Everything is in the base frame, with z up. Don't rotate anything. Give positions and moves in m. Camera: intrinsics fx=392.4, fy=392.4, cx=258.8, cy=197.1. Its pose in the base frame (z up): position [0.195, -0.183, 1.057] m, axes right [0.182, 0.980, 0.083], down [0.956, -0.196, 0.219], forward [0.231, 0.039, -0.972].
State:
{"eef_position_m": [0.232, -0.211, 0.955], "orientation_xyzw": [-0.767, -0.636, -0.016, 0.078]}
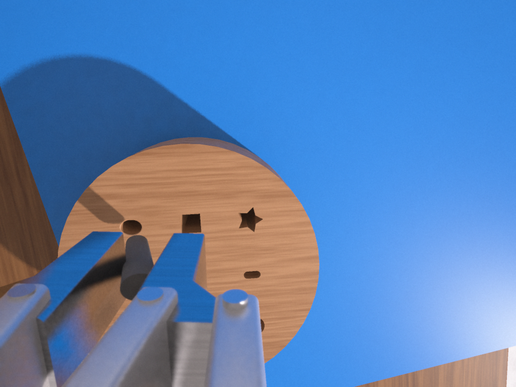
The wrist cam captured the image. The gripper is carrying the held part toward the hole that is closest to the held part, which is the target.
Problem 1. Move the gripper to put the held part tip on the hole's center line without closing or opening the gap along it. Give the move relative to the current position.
[-0.004, -0.003, 0.000]
